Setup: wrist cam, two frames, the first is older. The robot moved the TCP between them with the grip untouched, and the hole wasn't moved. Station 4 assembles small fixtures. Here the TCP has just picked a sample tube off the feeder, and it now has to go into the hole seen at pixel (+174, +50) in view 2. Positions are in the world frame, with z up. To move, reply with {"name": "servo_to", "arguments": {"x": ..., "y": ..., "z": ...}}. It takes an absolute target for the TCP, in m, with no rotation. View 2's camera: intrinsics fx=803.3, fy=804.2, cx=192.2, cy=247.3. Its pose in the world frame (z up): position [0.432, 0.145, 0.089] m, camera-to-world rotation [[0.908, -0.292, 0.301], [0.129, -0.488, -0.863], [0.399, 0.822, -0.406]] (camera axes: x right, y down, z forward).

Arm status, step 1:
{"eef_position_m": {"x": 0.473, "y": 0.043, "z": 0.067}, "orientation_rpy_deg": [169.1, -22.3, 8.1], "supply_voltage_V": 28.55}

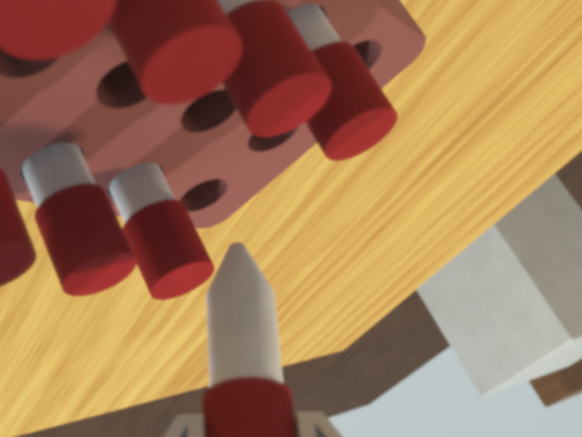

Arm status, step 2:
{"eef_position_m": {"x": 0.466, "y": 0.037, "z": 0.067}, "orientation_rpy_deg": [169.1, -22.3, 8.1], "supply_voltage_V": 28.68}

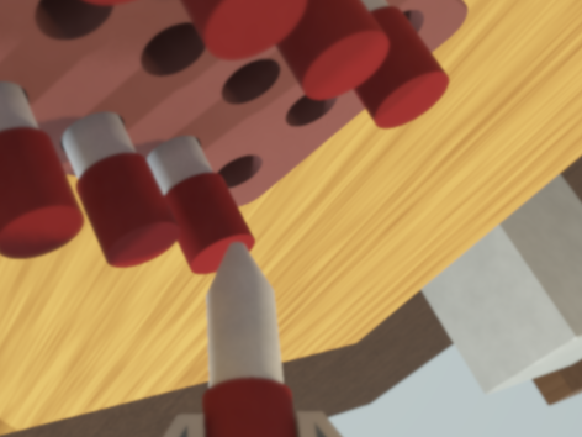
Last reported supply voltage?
28.68 V
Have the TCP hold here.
{"name": "servo_to", "arguments": {"x": 0.466, "y": 0.037, "z": 0.067}}
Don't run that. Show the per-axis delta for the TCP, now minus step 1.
{"x": -0.007, "y": -0.006, "z": 0.000}
